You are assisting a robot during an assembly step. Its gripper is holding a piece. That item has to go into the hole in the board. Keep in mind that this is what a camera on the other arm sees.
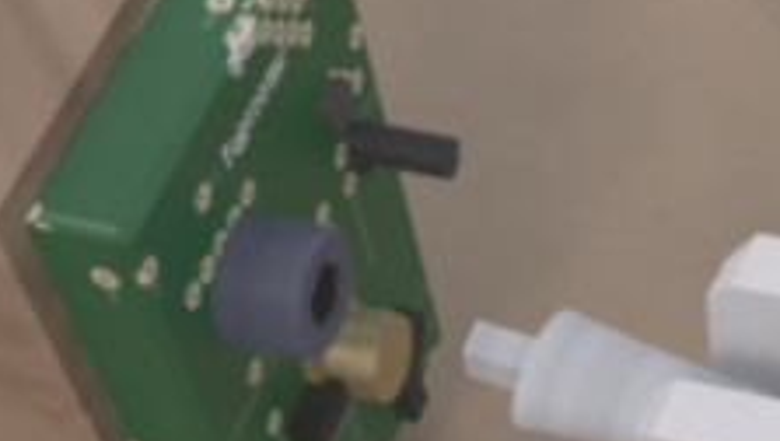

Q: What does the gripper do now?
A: Tilt the piece's rear end 6° toward the top of the picture and 4° further from the camera, pivoting on its tip. Turn it 3° anticlockwise, as seen from its rear end. Move the piece 1.3 mm toward the top of the picture and 2.1 mm nearer to the camera. Then guide it straight in.
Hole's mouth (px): (326, 295)
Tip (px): (476, 346)
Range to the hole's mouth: 16.3 cm
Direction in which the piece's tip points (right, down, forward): [-0.92, -0.32, 0.23]
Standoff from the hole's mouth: 10.8 mm
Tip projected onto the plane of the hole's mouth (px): (334, 315)
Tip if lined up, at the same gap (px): (469, 326)
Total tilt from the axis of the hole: 7°
